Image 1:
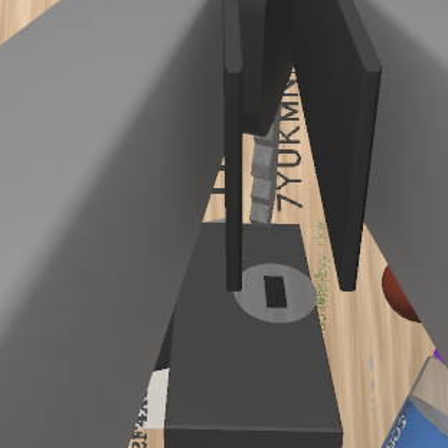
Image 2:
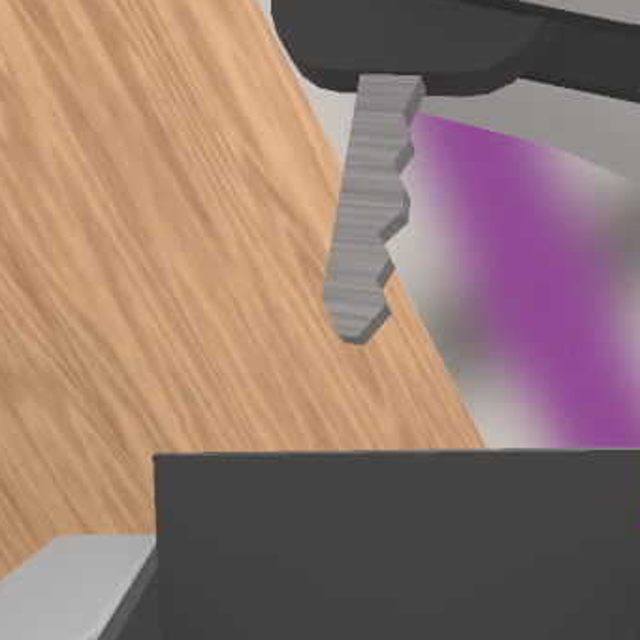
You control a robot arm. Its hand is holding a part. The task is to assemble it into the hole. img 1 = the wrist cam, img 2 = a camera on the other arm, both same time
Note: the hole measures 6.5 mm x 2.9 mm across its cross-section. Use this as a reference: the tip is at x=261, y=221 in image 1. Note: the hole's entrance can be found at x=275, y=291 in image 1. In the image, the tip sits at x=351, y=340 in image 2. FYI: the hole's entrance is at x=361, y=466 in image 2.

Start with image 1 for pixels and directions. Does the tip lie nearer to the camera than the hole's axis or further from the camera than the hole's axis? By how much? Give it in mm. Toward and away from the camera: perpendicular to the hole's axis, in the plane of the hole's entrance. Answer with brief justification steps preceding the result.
Image 1: tip at x=261, y=221, hole at x=275, y=291
Image 2: tip at x=351, y=340, hole at x=361, y=466
Let g be the gap along the axis, d the offset away from image 1's camera, and s the offset to the right in image 1
s ≈ -2.3 mm
In image 1 it looks 8.8 mm out along the axis: 0.77 g + 0.64 d + 0.01 s = 8.8
In image 2 it looks -0.8 mm across the axis (right is positive): -1.0 d + 0.07 s = -0.8
Solving: g = 10.9 mm, d = 0.6 mm
Answer: 0.6 mm further
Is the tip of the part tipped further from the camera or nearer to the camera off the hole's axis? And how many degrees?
11° further
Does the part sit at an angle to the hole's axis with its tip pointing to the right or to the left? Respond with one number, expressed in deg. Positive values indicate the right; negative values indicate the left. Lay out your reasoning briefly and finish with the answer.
Tip at x=261, y=221
30 mm back along its center line: x=271, y=38
If it were straight, that would be at x=268, y=20
The difference has a component of 4.0 px to the right
At about 7.99 px/mm, that's 4.0 / 7.99 = 0.5 mm
Its back end leans asin(0.5 / 30) = 1° that way, so its tip points to the left
Answer: -1
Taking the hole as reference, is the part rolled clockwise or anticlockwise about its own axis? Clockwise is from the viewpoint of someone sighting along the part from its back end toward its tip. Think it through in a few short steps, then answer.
Across its tip, its midline runs from x=253, y=219 to x=270, y=223
Matched to the hole, that would run from x=253, y=221 to x=270, y=221
So it's rolled about 17° clockwise
Answer: Clockwise
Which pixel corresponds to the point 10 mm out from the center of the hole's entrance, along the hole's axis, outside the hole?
x=277, y=231
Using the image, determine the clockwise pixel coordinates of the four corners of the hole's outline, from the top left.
x=263, y=275, x=282, y=276, x=287, y=308, x=266, y=307
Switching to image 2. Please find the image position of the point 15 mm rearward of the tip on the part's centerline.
x=382, y=163
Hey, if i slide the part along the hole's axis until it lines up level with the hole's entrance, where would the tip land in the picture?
x=352, y=464
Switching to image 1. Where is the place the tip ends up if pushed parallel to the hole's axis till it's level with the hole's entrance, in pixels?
x=259, y=286
